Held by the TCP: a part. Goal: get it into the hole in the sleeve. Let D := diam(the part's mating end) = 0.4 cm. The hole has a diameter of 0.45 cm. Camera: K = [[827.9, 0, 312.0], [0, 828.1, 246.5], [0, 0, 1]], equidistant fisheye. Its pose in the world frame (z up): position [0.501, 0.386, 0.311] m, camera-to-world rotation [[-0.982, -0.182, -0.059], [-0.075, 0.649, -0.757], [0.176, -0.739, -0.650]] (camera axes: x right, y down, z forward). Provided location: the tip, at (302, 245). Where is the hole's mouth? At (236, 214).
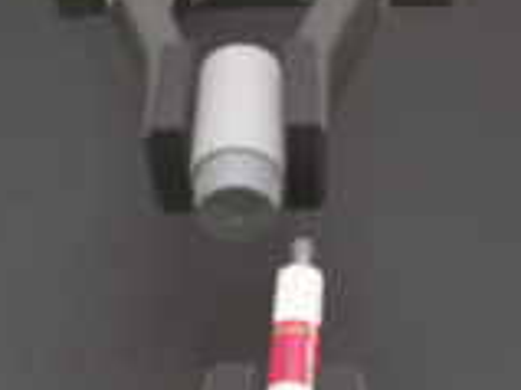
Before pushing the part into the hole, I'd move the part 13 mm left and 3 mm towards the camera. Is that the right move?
Not yet. Tilt the part's rear end 5.1° right, pivoting on its tip. Then make that move, and guide it straight in.
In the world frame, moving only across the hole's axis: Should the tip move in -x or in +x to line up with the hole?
+x
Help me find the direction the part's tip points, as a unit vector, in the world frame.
[0.05, -0.99, 0.14]
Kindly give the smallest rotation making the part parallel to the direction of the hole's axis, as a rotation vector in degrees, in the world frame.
[1, 1, 5]
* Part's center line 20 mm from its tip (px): (296, 330)
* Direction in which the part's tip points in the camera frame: [0.05, -0.75, 0.66]
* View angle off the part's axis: 49.0°
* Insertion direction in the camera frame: [-0.04, -0.76, 0.65]
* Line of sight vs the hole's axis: 47.0°
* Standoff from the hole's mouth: 5 mm
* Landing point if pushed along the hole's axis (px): (302, 226)
